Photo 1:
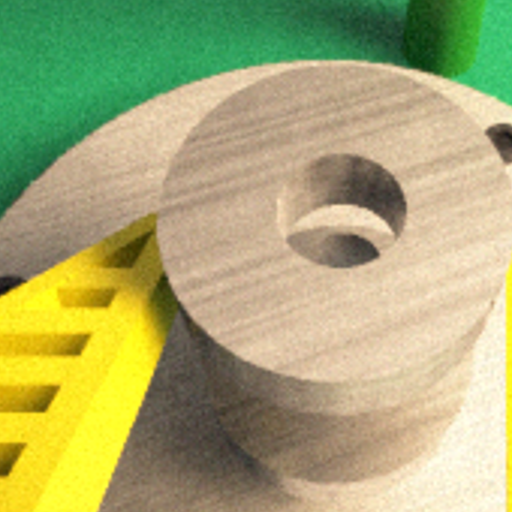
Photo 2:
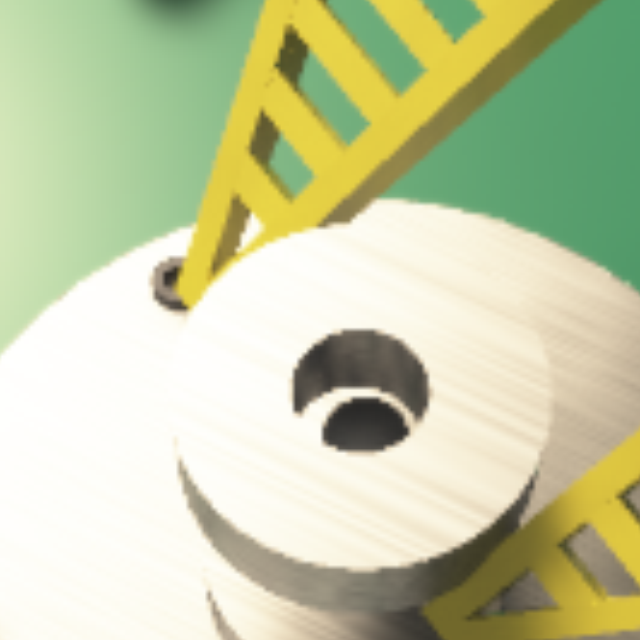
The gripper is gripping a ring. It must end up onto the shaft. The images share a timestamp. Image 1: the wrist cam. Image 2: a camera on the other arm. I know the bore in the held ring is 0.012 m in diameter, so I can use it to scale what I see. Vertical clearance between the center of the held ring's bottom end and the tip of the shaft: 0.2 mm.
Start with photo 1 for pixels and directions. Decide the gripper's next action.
It's lined up and straight, so push it straight on.
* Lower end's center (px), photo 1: [341, 256]
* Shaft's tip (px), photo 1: [343, 268]
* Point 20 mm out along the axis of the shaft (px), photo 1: [346, 173]
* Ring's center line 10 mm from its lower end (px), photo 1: [342, 212]
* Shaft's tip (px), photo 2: [365, 436]
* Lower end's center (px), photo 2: [357, 445]
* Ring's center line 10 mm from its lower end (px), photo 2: [360, 394]
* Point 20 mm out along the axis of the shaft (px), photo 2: [373, 325]
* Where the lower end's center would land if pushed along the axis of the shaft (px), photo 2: [357, 446]
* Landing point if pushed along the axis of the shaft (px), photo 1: [341, 257]
